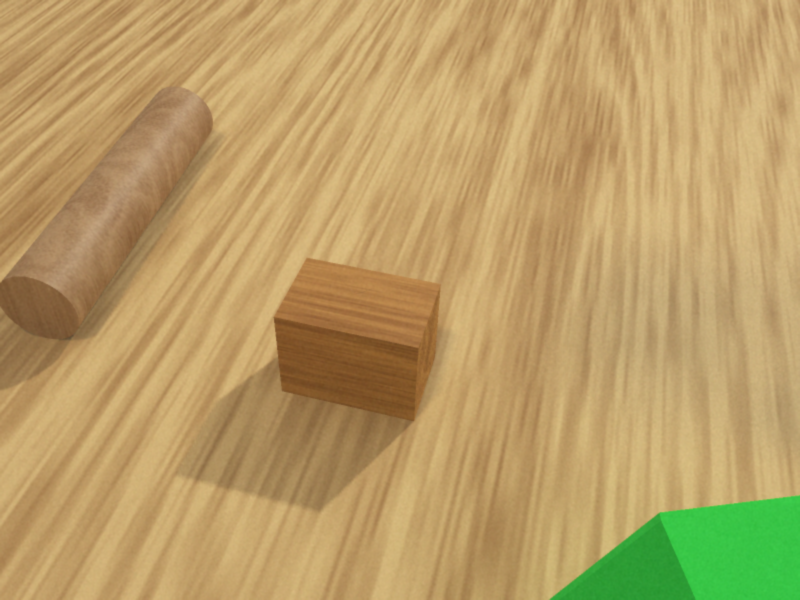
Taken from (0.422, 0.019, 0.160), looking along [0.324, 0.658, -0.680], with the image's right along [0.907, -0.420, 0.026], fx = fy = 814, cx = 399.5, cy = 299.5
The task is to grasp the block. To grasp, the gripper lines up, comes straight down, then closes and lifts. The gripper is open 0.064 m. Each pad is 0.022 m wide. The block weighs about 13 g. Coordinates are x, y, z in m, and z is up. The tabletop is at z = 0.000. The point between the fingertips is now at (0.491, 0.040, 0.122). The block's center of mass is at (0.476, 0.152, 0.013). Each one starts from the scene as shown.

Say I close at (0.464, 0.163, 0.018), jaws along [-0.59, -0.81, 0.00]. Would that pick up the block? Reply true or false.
true

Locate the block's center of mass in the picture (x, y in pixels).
(359, 338)

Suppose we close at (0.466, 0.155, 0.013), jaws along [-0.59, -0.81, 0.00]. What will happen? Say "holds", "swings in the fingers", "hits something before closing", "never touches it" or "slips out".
holds

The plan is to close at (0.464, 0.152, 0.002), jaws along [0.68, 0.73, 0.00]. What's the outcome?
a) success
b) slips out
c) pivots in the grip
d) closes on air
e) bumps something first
a

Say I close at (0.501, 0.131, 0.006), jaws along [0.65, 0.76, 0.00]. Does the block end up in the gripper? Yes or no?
No

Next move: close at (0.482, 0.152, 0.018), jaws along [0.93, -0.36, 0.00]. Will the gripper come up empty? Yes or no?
No

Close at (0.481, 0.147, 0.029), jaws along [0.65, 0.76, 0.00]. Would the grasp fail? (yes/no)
yes

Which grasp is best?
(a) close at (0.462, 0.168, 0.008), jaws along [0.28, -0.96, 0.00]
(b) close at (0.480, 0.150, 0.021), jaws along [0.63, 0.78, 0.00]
(b)

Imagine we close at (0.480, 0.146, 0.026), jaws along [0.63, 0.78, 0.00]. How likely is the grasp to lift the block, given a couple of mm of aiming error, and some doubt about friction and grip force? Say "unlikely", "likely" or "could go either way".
could go either way

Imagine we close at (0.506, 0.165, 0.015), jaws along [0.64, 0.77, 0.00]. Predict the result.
A finger hits the block on the way in.
